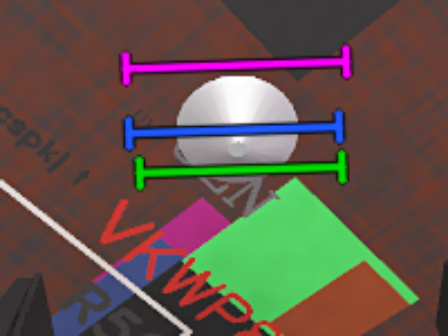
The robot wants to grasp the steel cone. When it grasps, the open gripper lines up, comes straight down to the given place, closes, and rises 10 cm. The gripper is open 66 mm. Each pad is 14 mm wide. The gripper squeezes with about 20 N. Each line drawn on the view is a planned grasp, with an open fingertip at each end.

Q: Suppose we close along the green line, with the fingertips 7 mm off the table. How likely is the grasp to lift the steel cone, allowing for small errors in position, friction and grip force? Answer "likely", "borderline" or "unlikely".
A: unlikely
